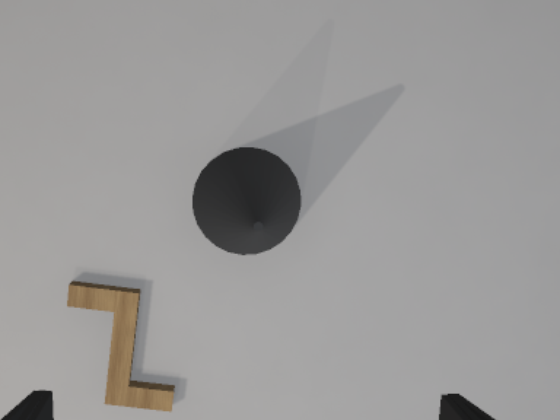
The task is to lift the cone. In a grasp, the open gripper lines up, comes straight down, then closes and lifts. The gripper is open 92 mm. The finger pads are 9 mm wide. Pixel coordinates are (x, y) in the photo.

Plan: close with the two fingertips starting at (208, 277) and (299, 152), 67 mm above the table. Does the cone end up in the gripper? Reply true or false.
true
